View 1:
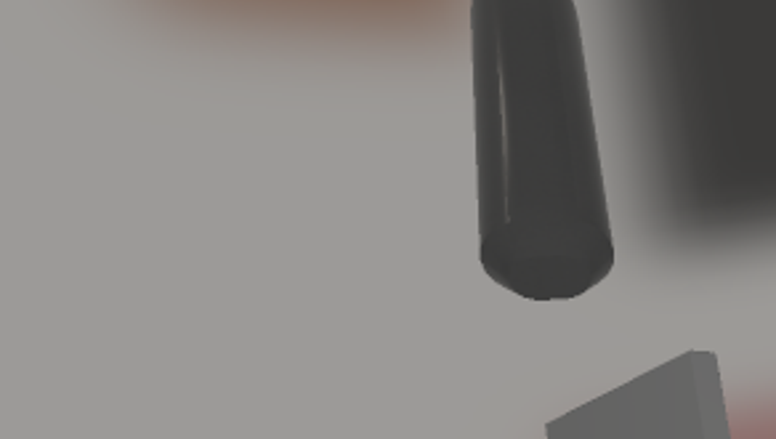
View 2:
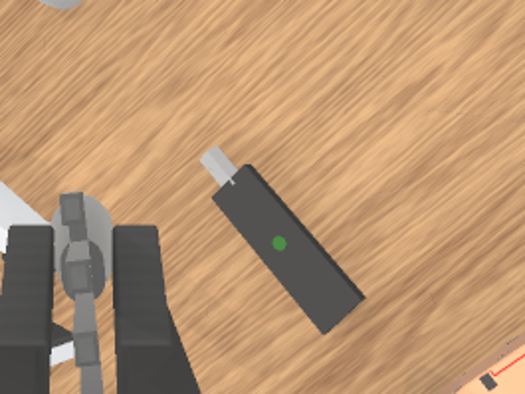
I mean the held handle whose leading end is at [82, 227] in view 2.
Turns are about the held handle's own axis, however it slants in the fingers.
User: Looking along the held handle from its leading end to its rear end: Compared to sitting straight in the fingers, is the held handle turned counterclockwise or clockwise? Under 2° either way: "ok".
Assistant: Clockwise
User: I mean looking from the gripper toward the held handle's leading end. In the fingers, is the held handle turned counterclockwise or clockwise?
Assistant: Counterclockwise
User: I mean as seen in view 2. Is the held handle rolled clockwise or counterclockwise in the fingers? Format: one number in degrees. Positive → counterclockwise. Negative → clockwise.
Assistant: 6
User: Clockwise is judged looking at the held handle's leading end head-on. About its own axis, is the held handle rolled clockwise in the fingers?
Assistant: Yes
